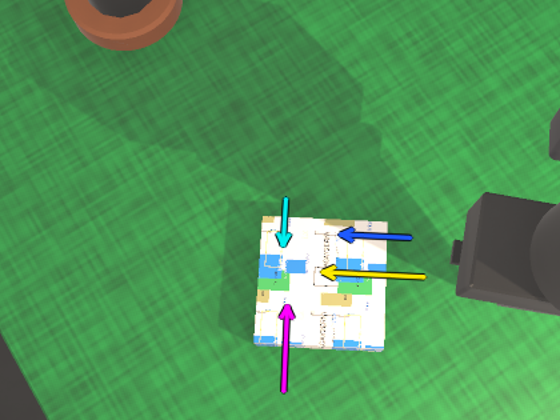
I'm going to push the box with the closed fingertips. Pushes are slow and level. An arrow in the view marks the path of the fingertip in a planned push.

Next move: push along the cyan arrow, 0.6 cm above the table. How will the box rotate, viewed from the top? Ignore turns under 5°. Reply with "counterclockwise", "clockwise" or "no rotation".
counterclockwise
